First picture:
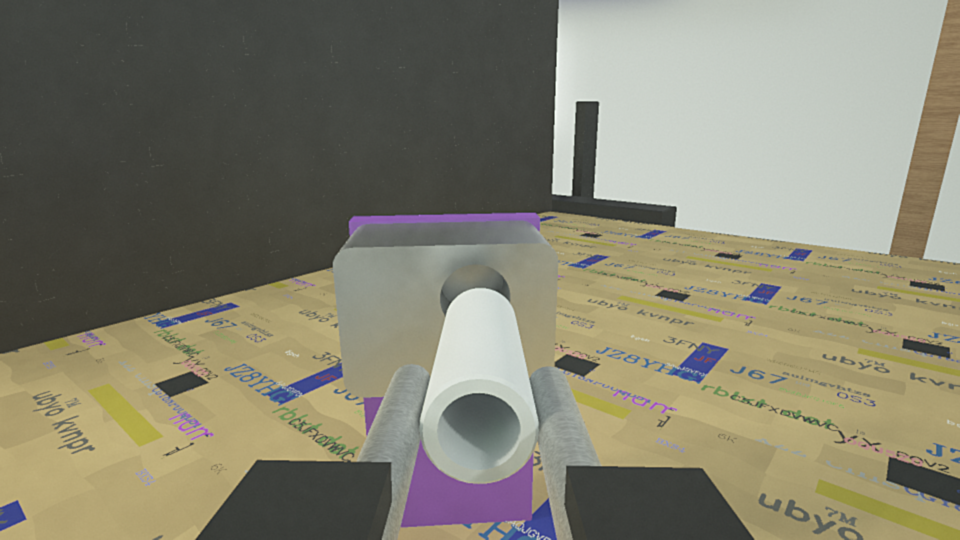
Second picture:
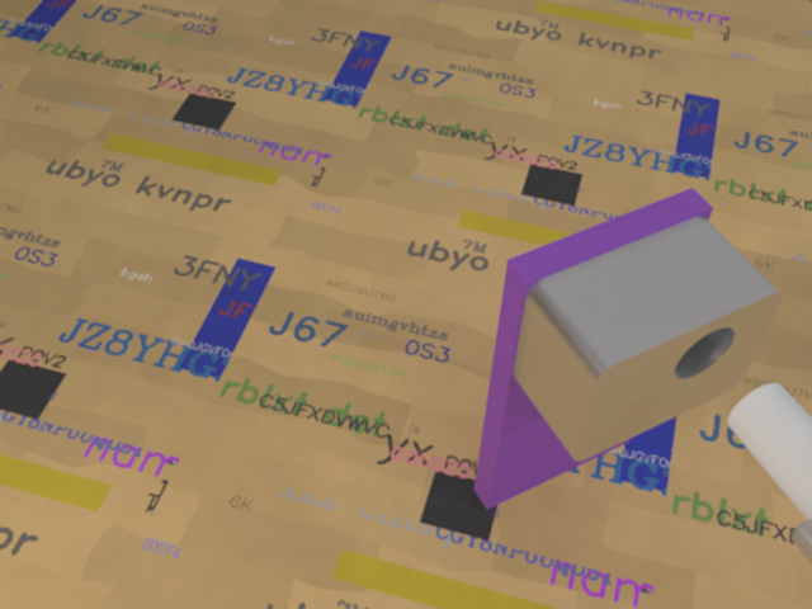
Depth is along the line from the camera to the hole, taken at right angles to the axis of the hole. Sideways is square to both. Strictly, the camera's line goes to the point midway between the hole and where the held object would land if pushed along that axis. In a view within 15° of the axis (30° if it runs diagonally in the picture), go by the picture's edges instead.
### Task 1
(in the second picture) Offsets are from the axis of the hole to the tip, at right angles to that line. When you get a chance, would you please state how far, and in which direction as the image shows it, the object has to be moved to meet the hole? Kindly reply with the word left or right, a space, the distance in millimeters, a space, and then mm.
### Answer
left 1 mm
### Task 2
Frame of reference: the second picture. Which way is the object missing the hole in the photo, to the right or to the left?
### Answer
It's missing it to the right.
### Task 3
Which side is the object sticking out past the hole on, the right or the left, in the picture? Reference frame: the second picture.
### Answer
right
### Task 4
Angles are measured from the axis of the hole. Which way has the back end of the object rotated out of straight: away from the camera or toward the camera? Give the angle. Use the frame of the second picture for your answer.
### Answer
Toward the camera, 7°
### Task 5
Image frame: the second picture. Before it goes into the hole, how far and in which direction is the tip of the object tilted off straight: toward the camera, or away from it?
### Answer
7° away from the camera
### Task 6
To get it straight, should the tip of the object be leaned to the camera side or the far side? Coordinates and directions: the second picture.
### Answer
Lean it 7° to the camera side.
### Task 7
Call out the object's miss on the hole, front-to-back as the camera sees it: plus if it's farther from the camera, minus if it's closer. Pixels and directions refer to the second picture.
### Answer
-1 mm
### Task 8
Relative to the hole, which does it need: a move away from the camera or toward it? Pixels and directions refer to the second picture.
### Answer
away
